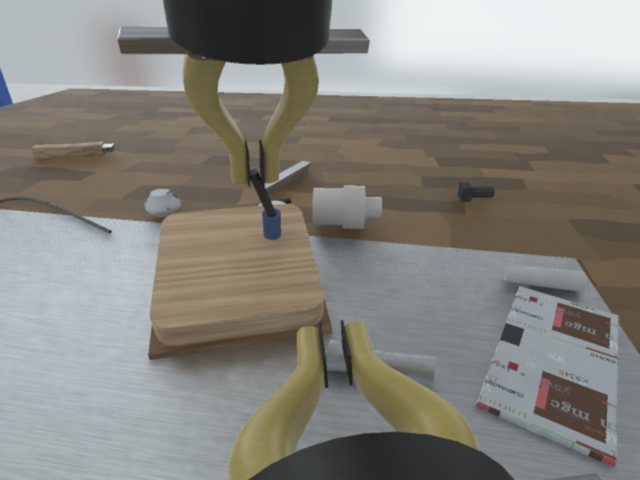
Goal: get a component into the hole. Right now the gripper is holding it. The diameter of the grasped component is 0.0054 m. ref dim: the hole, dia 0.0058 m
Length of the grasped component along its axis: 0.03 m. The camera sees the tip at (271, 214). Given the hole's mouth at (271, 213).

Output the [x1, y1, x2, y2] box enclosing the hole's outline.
[266, 210, 276, 216]

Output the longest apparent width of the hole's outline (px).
10 px

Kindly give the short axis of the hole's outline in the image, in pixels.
6 px

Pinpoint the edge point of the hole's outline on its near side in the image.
(271, 216)

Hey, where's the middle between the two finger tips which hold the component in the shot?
(255, 179)

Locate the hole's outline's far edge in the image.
(271, 210)

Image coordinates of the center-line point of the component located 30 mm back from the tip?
(252, 172)

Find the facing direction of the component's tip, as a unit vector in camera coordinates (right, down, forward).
[0.23, 0.66, 0.71]

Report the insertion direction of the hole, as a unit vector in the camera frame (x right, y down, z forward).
[-0.05, 0.75, 0.66]

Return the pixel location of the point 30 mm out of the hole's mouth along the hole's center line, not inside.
(269, 166)

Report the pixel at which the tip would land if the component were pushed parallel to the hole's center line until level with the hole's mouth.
(271, 214)

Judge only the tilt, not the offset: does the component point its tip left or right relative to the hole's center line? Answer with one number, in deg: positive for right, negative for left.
17

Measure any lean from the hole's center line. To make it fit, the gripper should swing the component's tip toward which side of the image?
Left

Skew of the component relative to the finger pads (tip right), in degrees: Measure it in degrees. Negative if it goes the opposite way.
18

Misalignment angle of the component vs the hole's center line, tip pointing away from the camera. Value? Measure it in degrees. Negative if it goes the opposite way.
4

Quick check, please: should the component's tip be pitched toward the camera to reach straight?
Yes

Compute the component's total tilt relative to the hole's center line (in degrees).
17°
